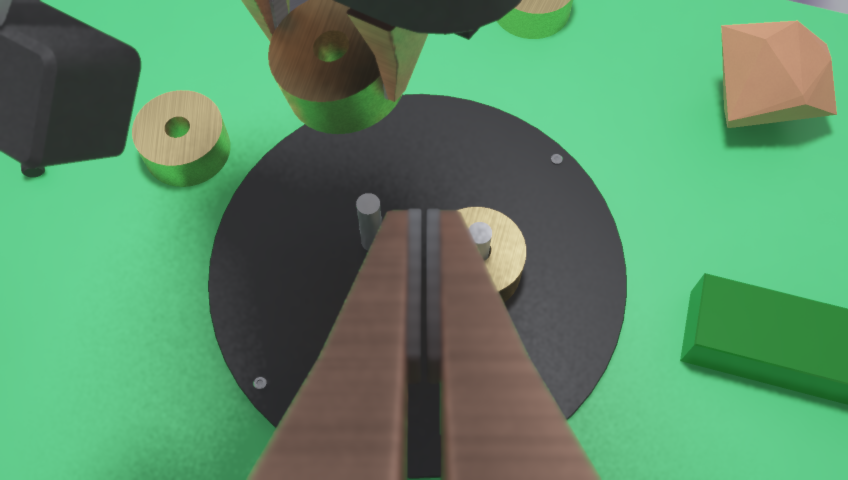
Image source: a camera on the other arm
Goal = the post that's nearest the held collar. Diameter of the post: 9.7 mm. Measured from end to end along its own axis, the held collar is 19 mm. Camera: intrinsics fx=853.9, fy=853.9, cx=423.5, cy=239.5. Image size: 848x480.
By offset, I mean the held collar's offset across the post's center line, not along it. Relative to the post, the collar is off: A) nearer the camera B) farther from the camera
B
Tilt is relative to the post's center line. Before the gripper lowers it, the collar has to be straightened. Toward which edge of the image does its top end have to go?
Right
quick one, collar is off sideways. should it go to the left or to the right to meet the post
to the right
